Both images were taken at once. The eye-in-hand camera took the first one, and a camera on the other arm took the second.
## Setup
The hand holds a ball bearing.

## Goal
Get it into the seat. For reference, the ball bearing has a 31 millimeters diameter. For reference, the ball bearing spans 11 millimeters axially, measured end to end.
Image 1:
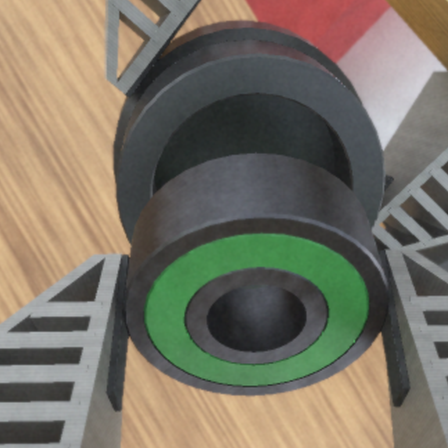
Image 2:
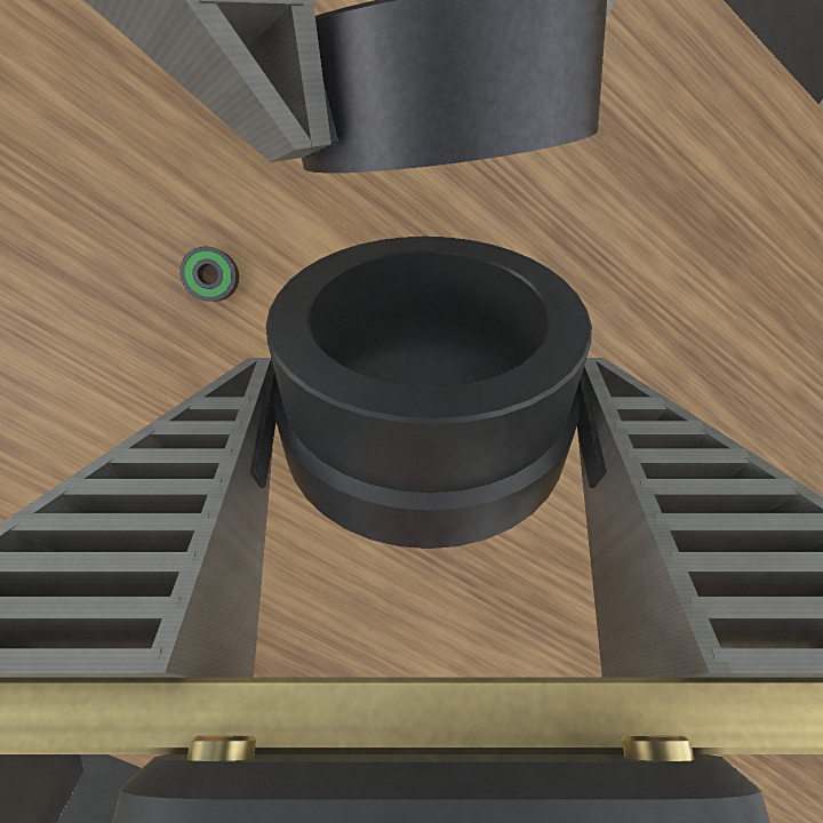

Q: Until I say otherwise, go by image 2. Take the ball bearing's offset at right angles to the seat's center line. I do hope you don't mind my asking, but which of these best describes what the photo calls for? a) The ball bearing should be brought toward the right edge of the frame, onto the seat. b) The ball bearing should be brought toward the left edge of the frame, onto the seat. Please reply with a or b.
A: b

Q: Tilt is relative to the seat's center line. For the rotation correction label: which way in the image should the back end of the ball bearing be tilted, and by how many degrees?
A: Right, 7.4°

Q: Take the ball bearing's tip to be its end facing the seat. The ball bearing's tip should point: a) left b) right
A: a

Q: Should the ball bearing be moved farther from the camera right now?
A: No

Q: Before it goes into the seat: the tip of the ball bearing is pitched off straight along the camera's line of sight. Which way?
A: Toward the lens

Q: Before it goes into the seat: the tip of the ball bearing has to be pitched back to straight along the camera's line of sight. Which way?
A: Away from the lens
